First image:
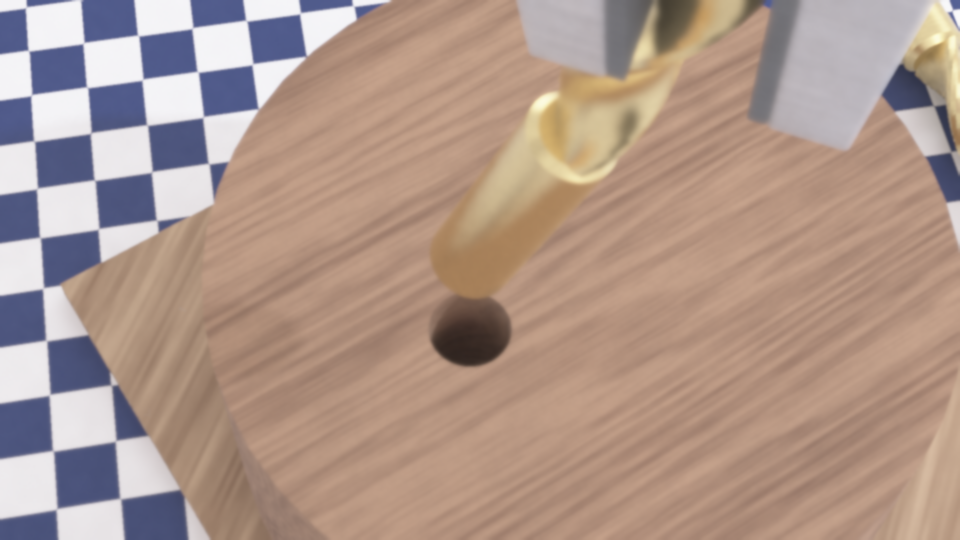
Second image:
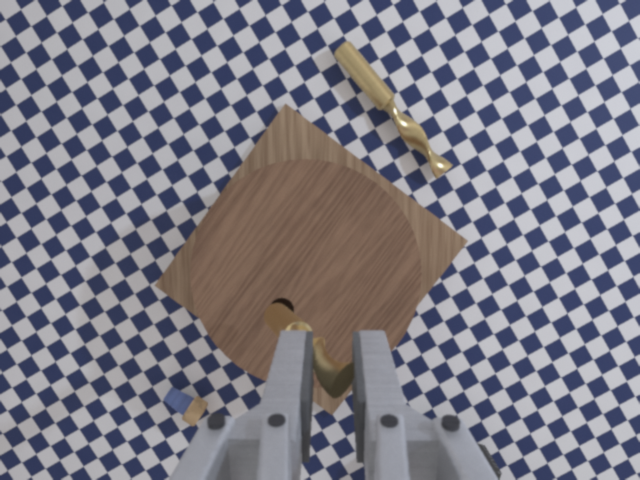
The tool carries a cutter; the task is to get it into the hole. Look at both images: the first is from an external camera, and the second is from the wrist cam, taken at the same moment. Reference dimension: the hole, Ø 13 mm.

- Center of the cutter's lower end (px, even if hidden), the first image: (468, 261)
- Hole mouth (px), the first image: (470, 329)
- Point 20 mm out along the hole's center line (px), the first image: (470, 267)
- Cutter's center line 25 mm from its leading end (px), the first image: (527, 191)
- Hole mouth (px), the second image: (281, 309)
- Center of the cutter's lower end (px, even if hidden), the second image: (276, 315)
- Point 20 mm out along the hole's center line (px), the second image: (277, 319)
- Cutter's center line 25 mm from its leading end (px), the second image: (288, 327)
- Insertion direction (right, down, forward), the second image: [0.02, -0.09, 1.00]
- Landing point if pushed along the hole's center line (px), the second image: (280, 306)
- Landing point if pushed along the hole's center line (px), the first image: (468, 318)
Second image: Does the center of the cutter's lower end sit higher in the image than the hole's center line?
Yes
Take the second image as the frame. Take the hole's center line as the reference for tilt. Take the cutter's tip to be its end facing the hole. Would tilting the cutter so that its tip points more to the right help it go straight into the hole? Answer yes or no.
yes
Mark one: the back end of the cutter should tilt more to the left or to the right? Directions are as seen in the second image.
left
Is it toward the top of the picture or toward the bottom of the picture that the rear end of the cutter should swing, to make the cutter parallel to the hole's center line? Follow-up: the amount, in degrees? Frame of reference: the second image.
1° down
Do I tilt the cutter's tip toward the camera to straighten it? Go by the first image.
Yes.
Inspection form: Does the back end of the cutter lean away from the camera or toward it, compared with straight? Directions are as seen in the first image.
The back end leans 6° toward the camera.
